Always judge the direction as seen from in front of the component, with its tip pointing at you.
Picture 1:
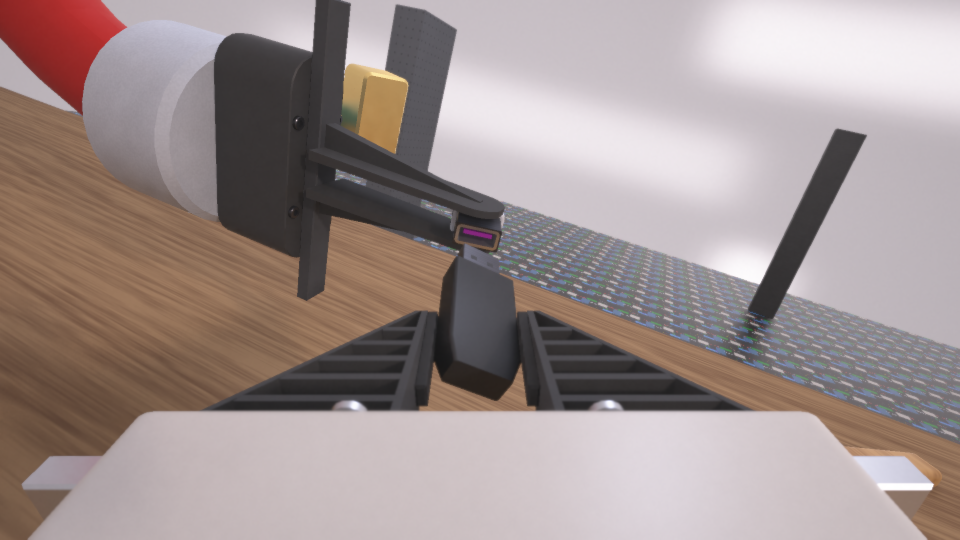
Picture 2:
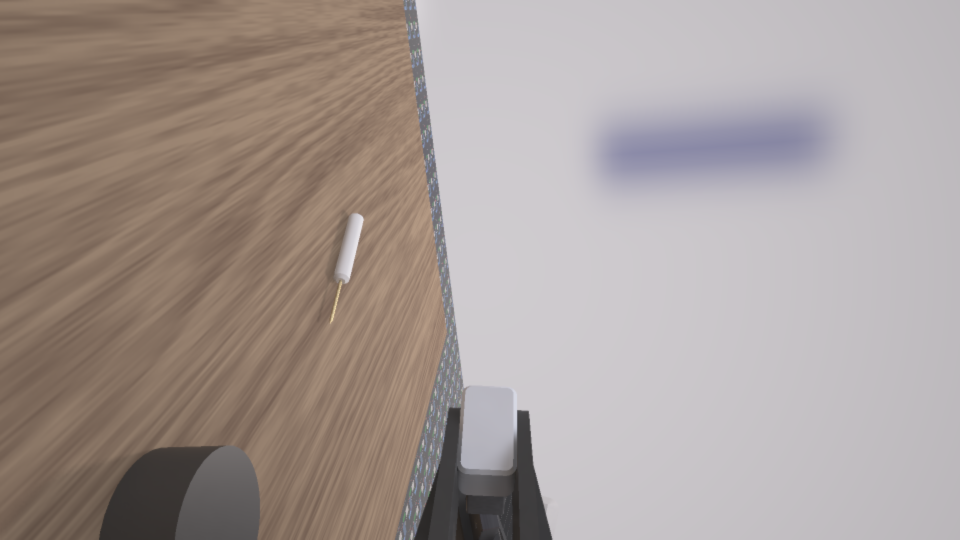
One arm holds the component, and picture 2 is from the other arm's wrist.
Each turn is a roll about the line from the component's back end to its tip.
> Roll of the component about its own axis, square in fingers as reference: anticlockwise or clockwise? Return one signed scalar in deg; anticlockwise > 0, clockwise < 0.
28.3

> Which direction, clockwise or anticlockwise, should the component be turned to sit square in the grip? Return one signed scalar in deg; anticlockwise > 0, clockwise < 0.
-28.3
